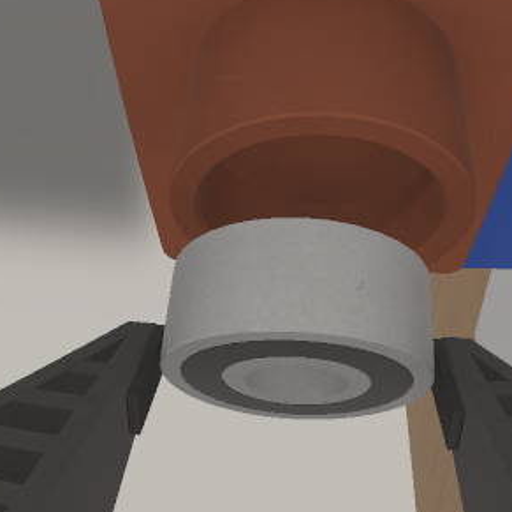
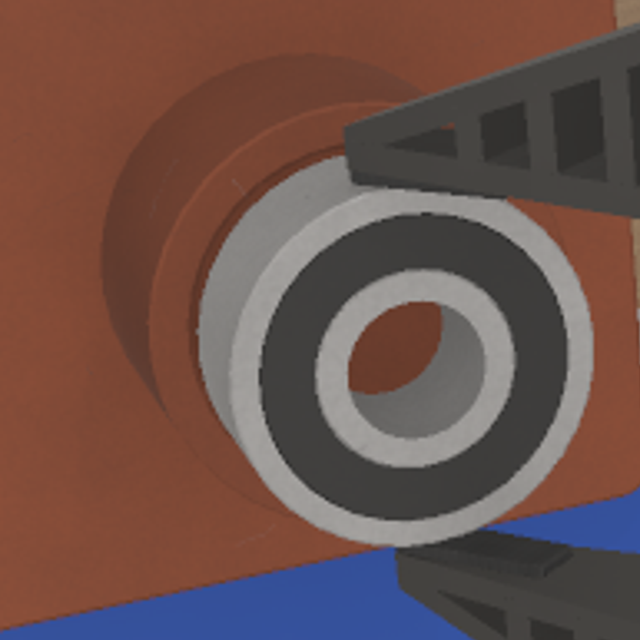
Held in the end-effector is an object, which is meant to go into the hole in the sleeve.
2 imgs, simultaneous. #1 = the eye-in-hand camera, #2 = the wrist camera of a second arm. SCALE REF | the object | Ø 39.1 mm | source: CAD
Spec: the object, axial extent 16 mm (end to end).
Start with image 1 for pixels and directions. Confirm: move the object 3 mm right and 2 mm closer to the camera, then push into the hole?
Yes. It's already straight, so go ahead.
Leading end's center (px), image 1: (301,286)
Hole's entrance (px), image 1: (321,217)
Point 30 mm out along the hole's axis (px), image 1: (315,398)
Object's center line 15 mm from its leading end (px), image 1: (296,379)
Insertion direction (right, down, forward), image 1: [0.03, -0.77, 0.63]
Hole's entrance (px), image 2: (367,320)
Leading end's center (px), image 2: (376,328)
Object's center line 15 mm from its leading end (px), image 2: (415,368)
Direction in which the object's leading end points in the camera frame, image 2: [-0.36, -0.37, 0.86]
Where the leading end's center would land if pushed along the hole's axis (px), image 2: (348,300)
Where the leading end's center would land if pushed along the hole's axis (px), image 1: (304,222)
